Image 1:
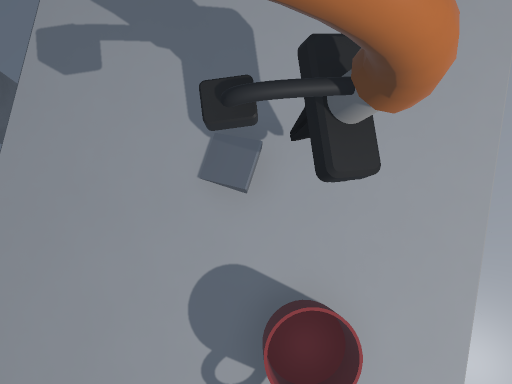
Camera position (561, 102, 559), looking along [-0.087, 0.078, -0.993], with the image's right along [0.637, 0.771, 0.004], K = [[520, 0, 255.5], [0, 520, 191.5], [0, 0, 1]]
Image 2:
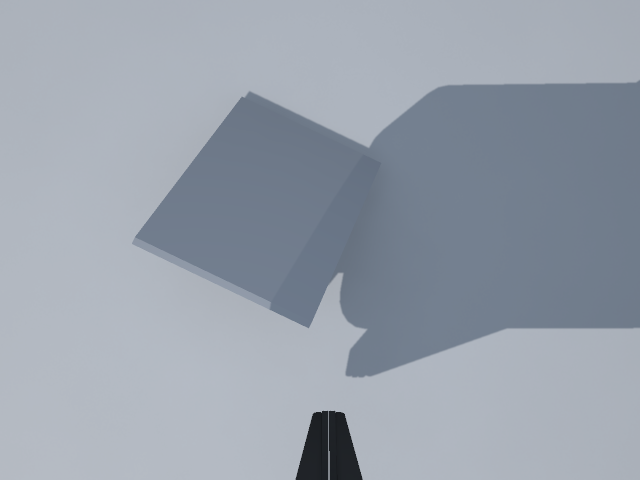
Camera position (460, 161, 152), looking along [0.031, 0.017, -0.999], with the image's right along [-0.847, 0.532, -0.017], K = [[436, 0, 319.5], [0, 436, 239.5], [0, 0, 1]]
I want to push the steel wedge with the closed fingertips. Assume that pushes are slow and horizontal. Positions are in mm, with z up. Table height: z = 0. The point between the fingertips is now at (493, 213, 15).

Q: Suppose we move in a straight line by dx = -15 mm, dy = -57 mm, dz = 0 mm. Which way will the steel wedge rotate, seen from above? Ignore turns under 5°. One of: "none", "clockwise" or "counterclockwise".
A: counterclockwise
